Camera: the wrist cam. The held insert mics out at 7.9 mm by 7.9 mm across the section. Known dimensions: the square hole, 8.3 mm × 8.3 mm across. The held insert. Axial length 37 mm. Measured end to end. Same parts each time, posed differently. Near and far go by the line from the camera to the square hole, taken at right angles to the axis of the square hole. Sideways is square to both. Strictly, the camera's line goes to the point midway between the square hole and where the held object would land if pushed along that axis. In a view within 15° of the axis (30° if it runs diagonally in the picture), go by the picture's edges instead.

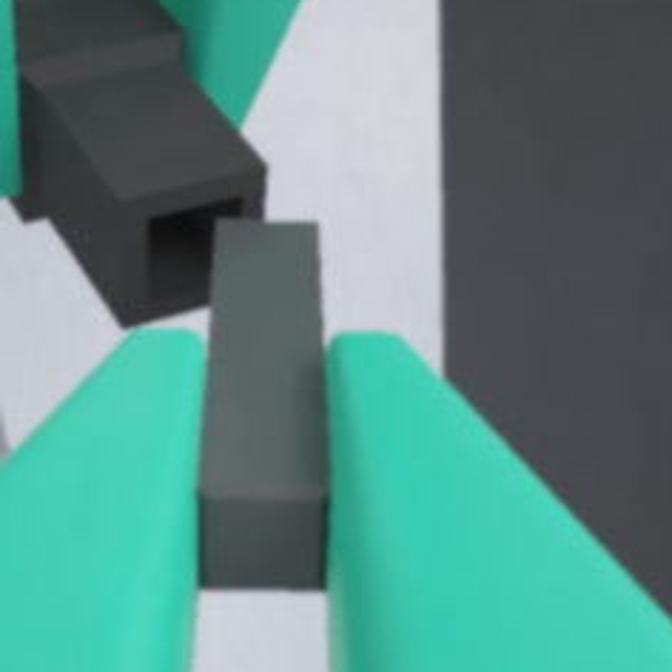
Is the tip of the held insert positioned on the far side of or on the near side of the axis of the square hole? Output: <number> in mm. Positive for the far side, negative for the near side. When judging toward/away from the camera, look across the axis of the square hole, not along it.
3

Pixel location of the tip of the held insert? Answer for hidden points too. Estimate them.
(267, 263)

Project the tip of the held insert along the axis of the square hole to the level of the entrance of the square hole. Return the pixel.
(249, 241)

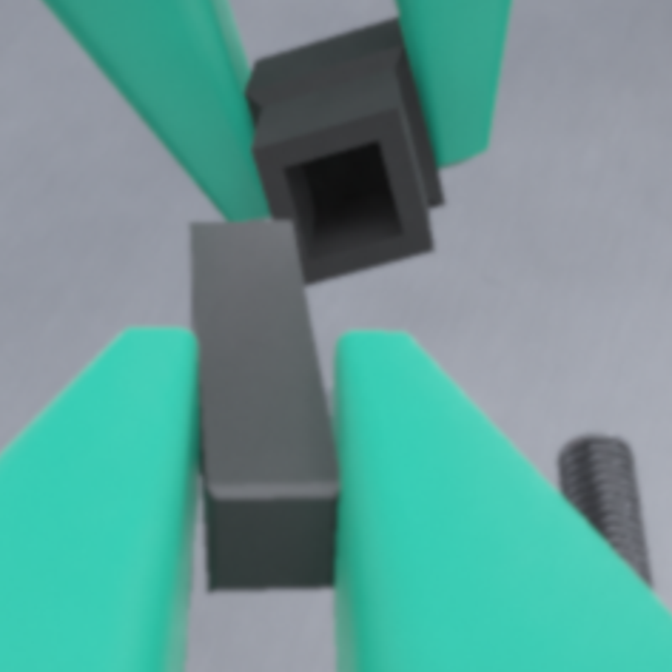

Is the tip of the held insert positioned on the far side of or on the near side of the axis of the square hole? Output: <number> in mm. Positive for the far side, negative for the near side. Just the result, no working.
4

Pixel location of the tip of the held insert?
(239, 264)

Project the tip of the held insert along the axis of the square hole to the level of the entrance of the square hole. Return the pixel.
(247, 231)

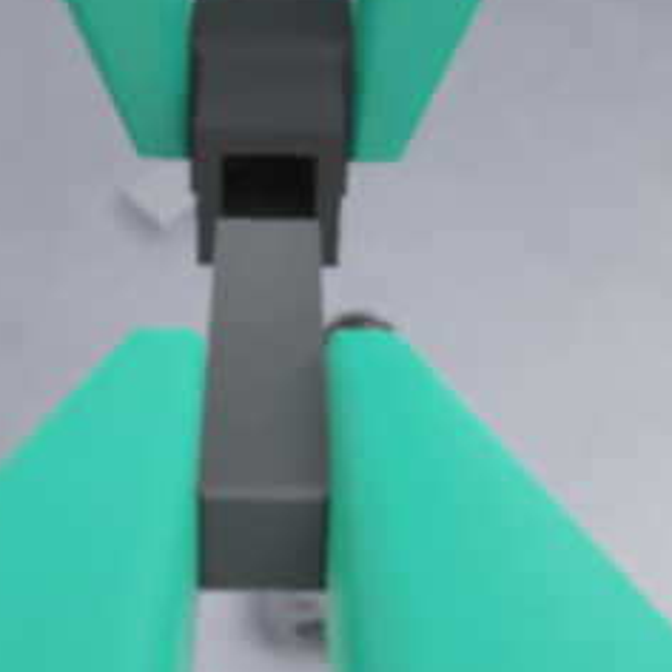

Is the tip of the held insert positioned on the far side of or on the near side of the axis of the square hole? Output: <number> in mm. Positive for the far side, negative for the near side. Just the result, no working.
0

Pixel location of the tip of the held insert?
(267, 263)

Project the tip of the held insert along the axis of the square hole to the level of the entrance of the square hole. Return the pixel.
(268, 200)

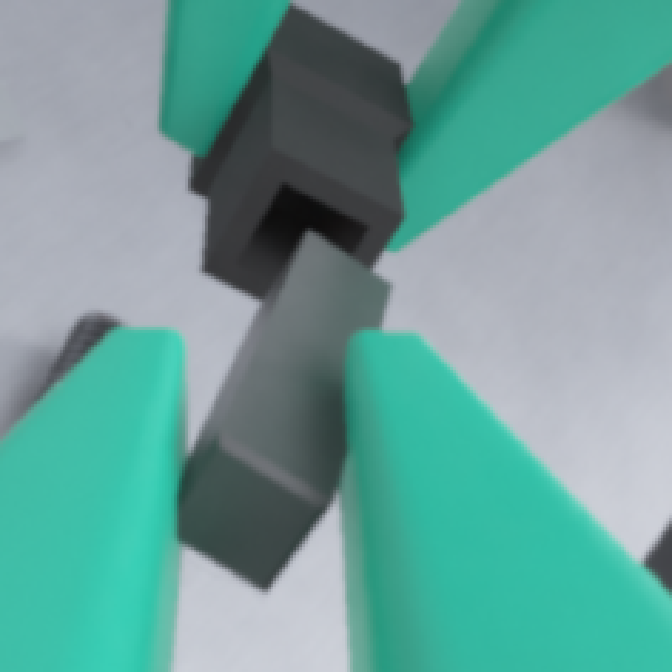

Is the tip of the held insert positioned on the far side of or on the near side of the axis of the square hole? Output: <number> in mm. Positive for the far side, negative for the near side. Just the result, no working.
1

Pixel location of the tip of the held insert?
(325, 294)

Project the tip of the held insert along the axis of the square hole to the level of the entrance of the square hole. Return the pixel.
(323, 258)

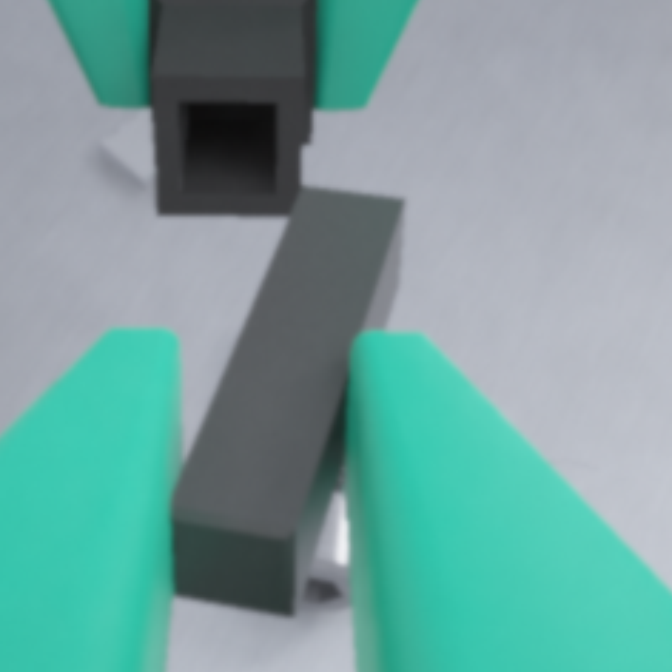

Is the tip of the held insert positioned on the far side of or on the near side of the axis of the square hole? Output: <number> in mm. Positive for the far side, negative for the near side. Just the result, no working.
1

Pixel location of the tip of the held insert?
(353, 232)

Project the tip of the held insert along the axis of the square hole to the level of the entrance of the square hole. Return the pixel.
(346, 158)

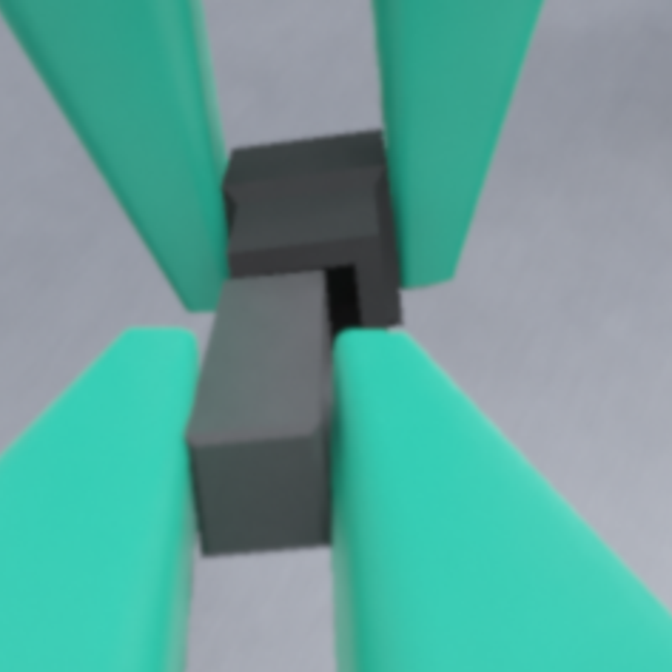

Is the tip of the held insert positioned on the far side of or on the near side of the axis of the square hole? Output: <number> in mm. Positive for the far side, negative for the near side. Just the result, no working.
-1

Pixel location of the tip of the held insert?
(279, 321)

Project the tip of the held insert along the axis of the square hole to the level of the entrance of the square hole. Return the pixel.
(280, 308)

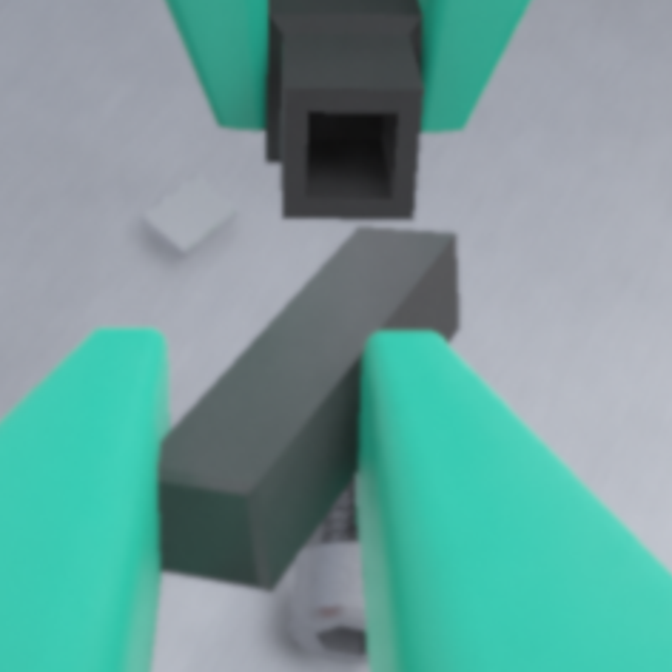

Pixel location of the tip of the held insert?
(412, 274)

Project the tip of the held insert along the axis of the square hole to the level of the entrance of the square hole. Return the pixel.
(389, 156)

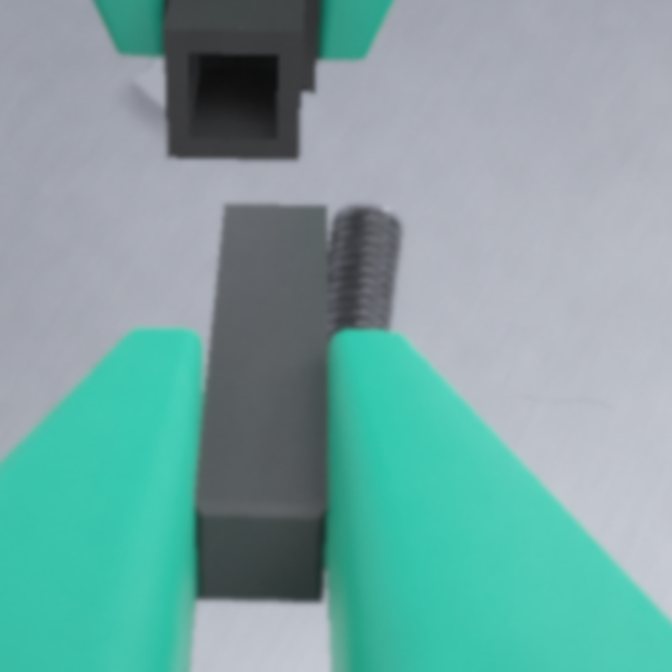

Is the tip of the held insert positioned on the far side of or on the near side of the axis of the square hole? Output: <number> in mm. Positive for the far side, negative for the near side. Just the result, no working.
0

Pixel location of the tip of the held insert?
(275, 246)

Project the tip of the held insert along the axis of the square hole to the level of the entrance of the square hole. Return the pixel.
(282, 102)
